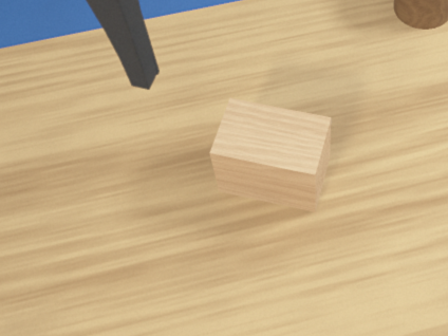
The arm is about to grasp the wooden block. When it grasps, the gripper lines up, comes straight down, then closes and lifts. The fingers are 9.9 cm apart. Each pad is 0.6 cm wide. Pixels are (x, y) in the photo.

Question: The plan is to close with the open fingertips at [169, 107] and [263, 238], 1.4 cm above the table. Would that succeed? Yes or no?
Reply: No
